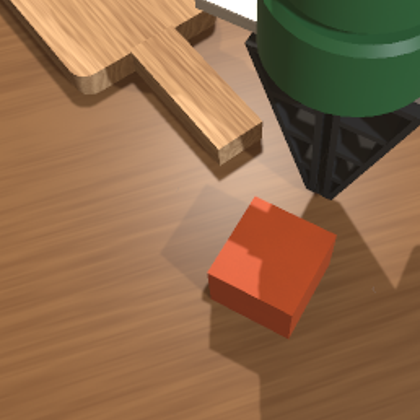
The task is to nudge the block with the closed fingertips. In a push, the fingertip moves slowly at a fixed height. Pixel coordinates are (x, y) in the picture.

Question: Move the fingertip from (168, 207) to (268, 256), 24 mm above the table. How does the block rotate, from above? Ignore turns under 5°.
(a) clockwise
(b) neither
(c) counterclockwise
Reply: b

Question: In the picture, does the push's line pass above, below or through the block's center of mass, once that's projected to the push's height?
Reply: Through it
